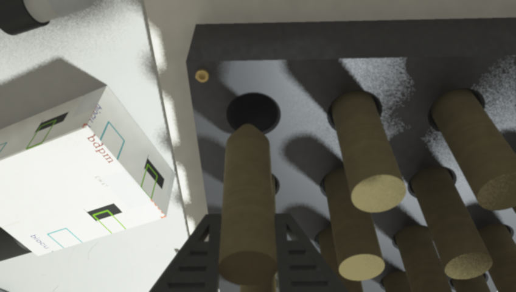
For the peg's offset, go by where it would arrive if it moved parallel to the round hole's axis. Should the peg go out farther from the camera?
No
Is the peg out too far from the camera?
Yes
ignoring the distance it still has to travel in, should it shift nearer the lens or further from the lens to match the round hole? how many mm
nearer the lens, 7 mm
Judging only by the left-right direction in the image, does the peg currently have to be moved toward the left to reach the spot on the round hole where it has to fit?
No
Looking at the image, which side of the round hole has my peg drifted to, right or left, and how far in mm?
Left, 2 mm
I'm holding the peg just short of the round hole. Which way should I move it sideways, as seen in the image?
Right.
